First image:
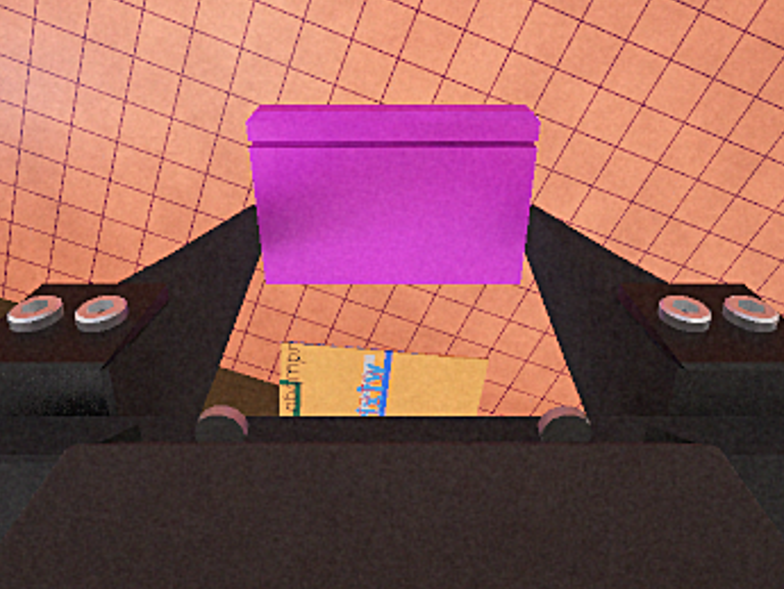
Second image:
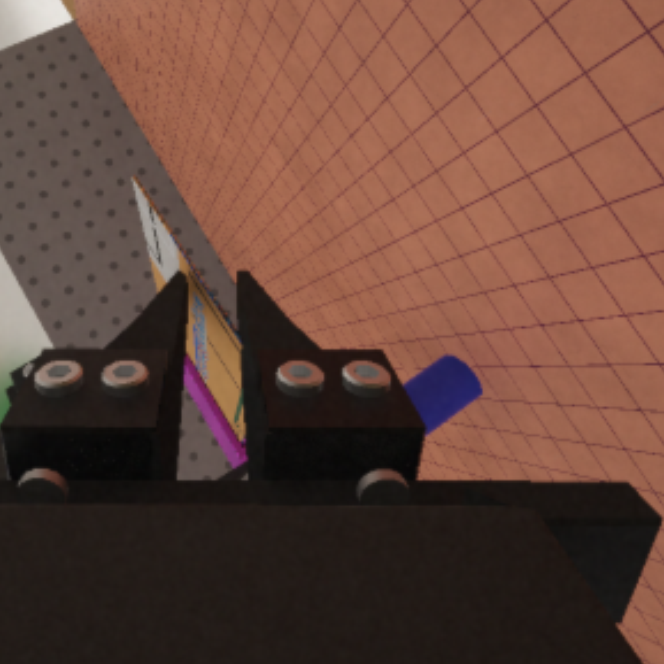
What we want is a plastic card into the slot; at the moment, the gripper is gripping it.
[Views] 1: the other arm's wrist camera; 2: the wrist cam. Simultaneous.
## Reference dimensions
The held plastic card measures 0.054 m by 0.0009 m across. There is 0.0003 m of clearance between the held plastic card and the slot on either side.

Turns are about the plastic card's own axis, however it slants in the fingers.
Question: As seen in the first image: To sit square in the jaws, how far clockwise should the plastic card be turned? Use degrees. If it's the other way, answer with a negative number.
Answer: -31.4
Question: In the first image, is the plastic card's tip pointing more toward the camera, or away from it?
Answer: Toward
